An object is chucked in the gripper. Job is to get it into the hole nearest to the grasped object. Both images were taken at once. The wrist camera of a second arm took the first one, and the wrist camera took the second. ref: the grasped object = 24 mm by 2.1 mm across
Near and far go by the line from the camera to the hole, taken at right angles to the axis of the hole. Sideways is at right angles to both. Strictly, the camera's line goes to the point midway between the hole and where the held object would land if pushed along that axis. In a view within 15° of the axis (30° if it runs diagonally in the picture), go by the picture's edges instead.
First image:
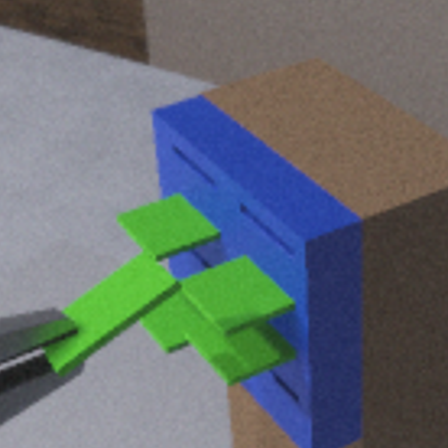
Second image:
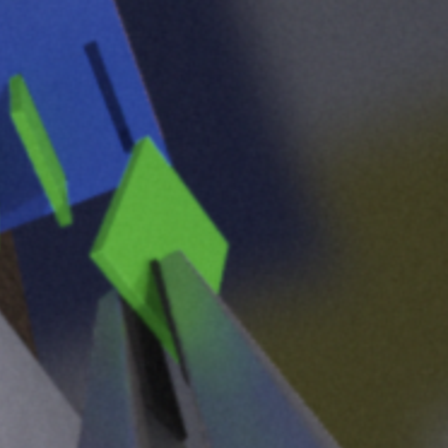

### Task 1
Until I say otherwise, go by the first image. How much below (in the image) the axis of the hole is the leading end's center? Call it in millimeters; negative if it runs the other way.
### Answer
-0.1

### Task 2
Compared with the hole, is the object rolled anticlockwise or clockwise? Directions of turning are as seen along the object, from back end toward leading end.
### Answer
Anticlockwise

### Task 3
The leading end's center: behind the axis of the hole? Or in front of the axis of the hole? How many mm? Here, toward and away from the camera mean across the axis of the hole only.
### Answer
In front, 10.2 mm

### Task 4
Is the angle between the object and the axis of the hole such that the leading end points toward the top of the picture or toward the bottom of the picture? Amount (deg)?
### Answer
Up, 15 deg

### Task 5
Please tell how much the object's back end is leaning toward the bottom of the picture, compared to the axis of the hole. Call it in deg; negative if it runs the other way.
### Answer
15

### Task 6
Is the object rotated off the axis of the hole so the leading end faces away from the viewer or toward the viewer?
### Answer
Toward

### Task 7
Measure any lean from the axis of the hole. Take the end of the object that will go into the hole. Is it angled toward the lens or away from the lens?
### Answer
Toward the lens
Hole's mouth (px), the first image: (265, 230)
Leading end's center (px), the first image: (163, 268)
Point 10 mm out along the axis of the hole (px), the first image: (229, 243)
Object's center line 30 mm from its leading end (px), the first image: (53, 349)
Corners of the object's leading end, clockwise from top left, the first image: (144, 250), (178, 280), (183, 287), (149, 257)
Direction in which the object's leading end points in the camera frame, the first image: [0.79, -0.59, 0.15]
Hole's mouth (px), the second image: (110, 101)
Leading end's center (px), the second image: (183, 193)
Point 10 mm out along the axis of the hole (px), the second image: (116, 119)
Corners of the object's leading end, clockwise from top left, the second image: (136, 141), (147, 135), (227, 244), (216, 248)
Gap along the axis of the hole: 30.9 mm
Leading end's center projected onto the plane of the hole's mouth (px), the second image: (154, 125)
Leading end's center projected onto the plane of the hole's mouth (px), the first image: (282, 223)

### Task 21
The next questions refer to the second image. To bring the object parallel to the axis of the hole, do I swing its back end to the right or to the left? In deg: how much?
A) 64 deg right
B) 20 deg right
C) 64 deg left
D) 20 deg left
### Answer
B
